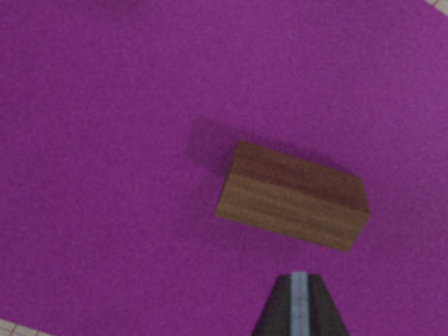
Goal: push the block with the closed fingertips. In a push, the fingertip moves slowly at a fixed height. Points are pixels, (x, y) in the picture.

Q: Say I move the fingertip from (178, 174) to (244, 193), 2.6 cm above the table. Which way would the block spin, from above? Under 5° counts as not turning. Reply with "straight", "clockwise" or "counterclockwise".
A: straight
